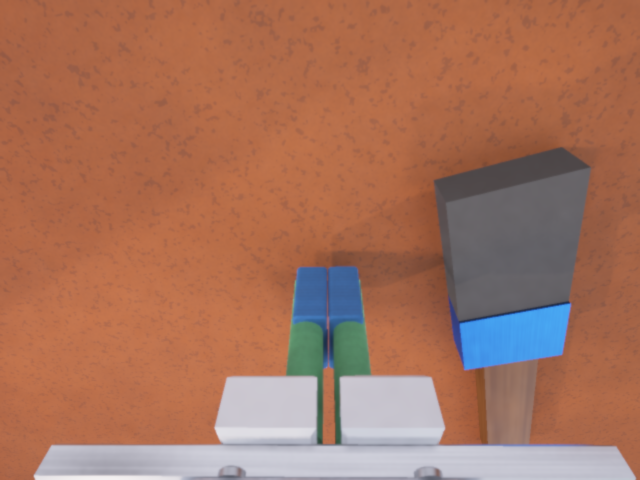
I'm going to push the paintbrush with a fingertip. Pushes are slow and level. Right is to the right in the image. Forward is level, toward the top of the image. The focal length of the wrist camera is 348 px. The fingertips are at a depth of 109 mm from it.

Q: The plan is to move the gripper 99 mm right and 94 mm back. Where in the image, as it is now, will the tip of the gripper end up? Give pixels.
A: (534, 436)

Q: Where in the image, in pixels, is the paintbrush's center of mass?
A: (504, 348)

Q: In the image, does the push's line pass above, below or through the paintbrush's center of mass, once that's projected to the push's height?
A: Below it

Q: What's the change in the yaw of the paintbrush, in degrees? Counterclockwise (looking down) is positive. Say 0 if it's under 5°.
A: 15

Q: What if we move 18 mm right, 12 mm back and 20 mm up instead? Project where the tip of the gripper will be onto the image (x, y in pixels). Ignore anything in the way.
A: (391, 373)

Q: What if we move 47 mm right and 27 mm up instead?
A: (518, 372)
